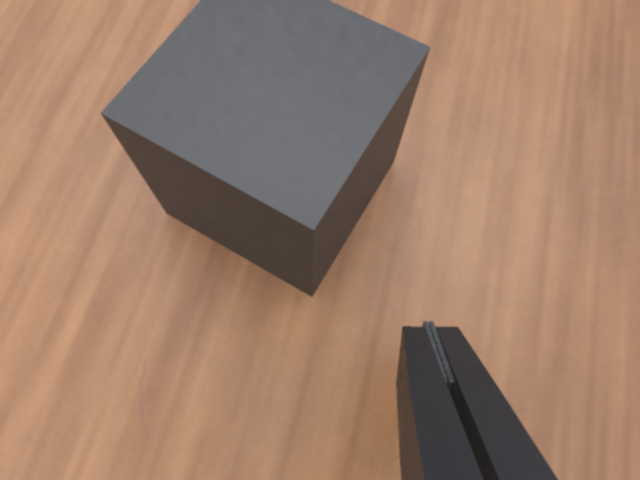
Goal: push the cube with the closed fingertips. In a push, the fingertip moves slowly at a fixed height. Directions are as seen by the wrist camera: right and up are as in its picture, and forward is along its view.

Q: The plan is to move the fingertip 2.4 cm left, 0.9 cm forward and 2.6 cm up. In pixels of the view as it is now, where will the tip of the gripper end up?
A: (299, 213)

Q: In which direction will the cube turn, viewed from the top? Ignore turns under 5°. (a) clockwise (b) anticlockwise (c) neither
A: a
